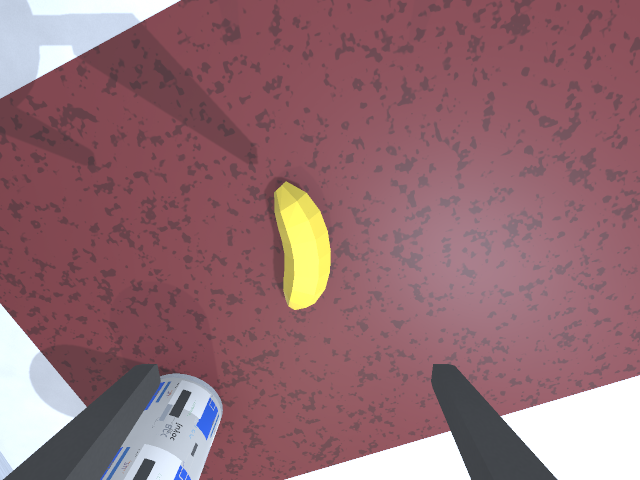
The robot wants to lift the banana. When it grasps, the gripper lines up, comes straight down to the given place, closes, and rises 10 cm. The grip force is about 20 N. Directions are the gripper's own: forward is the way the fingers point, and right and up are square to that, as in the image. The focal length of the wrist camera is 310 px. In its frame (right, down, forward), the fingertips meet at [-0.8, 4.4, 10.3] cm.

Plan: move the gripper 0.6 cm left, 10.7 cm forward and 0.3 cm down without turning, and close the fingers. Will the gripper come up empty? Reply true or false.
true

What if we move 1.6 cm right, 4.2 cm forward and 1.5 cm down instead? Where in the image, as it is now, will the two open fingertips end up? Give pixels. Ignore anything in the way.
[242, 334] and [433, 333]

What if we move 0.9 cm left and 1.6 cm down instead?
[140, 410] and [399, 410]

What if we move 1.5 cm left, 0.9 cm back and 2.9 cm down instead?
[116, 462] and [387, 463]

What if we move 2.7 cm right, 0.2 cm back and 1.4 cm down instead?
[240, 410] and [509, 410]
